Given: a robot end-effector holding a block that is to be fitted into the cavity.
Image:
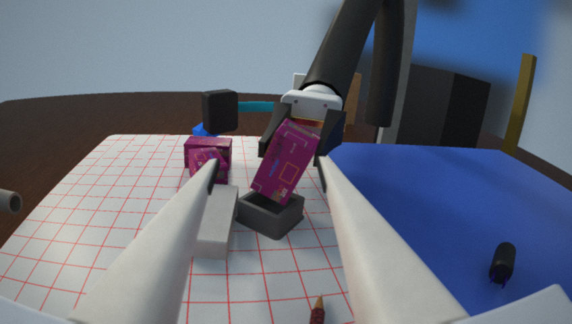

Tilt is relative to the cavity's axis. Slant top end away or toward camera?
away

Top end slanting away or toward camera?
toward

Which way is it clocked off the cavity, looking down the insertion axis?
Counterclockwise

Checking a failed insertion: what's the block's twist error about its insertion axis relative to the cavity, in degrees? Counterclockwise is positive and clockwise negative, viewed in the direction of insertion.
19°
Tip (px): (272, 187)
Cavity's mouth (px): (272, 198)
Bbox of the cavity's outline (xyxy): [245, 186, 297, 213]
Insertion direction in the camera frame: [-0.10, 0.92, 0.38]
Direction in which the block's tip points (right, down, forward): [-0.40, 0.77, 0.50]
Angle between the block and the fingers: 94 deg
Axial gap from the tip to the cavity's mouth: 12.5 mm
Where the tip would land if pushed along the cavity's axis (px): (271, 199)
